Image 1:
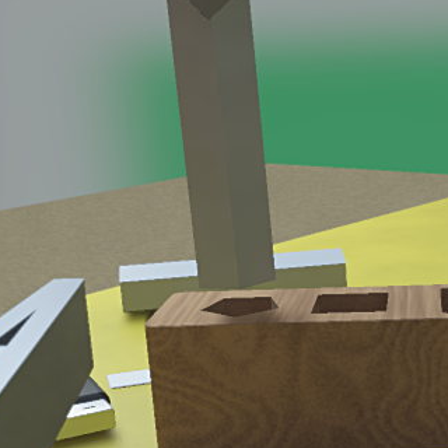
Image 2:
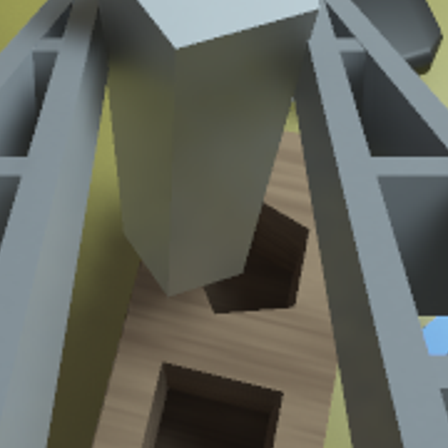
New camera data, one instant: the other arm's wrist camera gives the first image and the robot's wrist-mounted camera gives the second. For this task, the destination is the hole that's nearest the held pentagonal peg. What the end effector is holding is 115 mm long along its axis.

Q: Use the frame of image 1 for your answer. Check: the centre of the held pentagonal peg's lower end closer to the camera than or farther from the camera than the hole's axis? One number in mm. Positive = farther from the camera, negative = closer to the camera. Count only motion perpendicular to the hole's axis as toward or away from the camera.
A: -12.6
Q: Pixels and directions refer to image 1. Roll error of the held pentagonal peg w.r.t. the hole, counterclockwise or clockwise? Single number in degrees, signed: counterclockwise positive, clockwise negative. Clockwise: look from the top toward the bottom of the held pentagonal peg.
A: 13
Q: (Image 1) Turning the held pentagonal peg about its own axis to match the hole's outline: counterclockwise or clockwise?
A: clockwise
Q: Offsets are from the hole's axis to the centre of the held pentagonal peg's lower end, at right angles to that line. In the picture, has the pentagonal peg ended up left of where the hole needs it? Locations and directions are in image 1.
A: Yes
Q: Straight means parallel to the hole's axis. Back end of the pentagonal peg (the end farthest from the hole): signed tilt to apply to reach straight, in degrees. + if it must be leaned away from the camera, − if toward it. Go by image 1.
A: -2°
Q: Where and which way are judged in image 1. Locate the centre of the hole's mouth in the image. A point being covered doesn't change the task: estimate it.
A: x=241, y=305
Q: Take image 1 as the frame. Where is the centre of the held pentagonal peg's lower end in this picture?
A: x=237, y=281
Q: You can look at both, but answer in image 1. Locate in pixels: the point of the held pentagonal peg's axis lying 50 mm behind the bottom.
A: x=221, y=128
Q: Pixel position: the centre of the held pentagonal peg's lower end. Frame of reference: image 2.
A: x=189, y=234
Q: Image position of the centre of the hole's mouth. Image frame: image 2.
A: x=248, y=255
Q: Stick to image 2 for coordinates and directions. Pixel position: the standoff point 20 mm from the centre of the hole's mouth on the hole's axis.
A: x=253, y=231
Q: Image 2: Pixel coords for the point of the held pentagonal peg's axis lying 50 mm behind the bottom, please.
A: x=196, y=150
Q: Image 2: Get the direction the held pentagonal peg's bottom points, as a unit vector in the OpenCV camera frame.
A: [-0.03, 0.47, 0.88]
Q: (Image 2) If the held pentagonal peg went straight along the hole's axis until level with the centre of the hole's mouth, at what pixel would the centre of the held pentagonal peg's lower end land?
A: x=189, y=248
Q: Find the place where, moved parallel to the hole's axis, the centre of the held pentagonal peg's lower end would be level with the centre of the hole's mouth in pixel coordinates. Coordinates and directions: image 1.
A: x=239, y=315
